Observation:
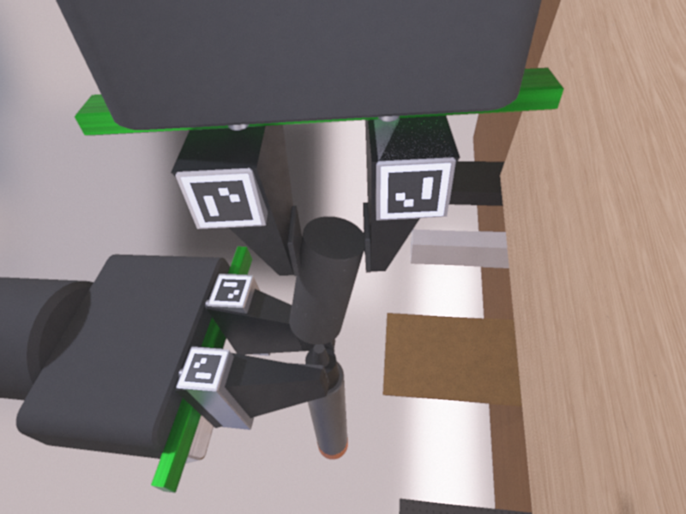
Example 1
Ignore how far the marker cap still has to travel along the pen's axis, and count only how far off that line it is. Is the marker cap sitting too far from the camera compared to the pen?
Yes
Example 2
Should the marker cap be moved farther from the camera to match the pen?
No
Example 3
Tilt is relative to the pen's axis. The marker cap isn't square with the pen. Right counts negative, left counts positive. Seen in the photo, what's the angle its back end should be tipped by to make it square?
12.7°
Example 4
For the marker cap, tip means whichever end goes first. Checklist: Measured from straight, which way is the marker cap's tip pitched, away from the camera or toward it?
The tip is pitched 5.4° toward the camera.
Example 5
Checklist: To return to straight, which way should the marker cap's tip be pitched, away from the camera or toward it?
The tip should be pitched 5.4° away from the camera.
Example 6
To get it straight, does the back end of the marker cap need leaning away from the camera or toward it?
Toward the camera
